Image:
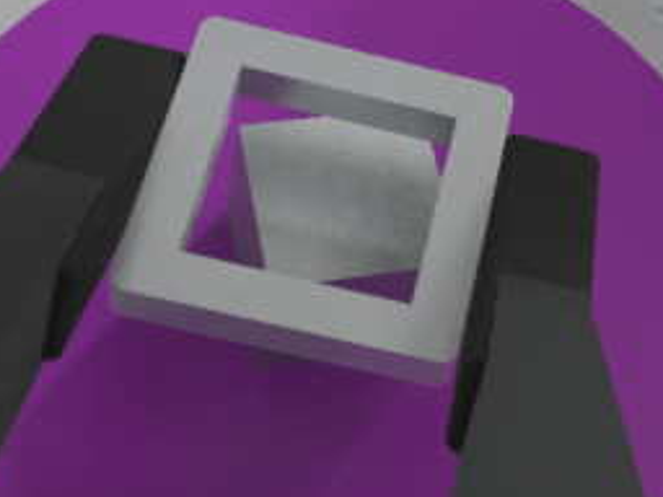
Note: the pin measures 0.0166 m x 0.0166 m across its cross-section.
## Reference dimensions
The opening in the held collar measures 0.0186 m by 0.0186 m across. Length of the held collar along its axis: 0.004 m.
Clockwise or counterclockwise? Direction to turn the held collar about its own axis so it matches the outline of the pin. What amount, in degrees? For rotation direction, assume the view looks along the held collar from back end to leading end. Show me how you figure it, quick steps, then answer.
Across its leading end, its midline runs from (155, 171) to (478, 247)
Matched to the pin, that would run from (149, 230) to (477, 190)
So it's rolled about 24° clockwise
Final answer: 24° counterclockwise
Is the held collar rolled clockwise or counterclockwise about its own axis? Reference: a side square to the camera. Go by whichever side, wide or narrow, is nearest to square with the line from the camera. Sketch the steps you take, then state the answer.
Across its leading end, its midline runs from (155, 171) to (478, 247)
Square to the camera, that would run from (152, 181) to (480, 237)
So it's rolled about 4° clockwise
Final answer: clockwise
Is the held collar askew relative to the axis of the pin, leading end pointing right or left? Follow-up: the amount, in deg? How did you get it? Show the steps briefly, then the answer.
Leading end at (318, 209)
10 mm back along its center line: (331, 142)
If it were straight, that would be at (331, 142)
The difference has a component of 0.1 px left
At about 12.76 px/mm, that's 0.1 / 12.76 = 0.0 mm
Its back end leans asin(0.0 / 10) = 0° that way
Final answer: 0°
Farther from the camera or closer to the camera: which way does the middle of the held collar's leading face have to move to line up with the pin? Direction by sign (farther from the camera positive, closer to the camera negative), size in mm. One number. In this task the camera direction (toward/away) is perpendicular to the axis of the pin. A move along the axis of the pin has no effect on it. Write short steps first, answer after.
Leading end at (318, 209), pin at (349, 193)
Gap along the axis ≈ 6.3 mm
Pushed straight on, it lands at (310, 248)
Its miss has a component of 61.1 px closer to the camera
Scale that way ≈ 9.9 px/mm
Offset = 61.1 / 9.9 = 6.2 mm
Final answer: 6.2
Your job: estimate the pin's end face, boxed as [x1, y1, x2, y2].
[238, 106, 461, 288]
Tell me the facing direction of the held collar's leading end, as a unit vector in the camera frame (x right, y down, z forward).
[-0.24, 0.62, 0.74]
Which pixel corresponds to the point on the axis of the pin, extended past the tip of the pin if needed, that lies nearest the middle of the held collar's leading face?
(357, 153)
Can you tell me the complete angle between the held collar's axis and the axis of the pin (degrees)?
0
